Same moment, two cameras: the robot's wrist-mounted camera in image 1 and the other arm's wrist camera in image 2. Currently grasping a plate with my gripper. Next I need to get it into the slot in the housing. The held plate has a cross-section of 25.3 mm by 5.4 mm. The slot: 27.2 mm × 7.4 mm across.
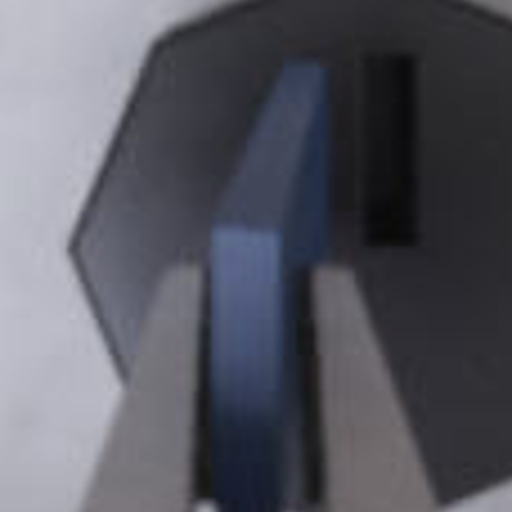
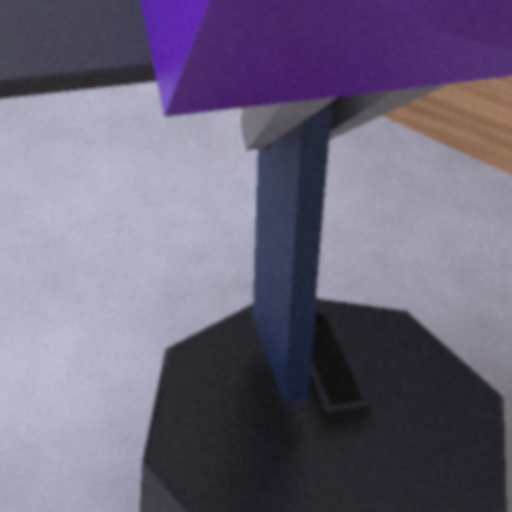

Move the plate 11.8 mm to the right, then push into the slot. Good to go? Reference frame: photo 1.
No. Swing the plate's back end 5° to the right and 4° toward the top of the picture, pivoting on its tip. Then make that move, and push it straight in.
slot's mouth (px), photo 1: (390, 150)
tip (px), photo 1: (307, 151)
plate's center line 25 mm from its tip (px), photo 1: (296, 194)
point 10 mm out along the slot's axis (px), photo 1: (397, 160)
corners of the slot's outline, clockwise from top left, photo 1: (364, 53), (416, 53), (416, 247), (364, 247)
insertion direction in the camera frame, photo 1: [0.01, 0.02, 1.00]
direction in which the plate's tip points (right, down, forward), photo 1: [0.10, -0.05, 0.99]
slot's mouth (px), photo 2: (327, 356)
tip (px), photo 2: (279, 356)
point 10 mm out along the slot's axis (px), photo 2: (333, 327)
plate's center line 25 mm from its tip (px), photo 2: (283, 286)
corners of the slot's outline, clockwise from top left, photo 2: (294, 316), (324, 311), (362, 399), (331, 405)
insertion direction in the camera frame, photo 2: [-0.07, 0.72, 0.69]
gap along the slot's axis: 2.7 mm
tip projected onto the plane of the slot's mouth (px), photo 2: (278, 364)
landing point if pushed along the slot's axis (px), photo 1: (306, 149)
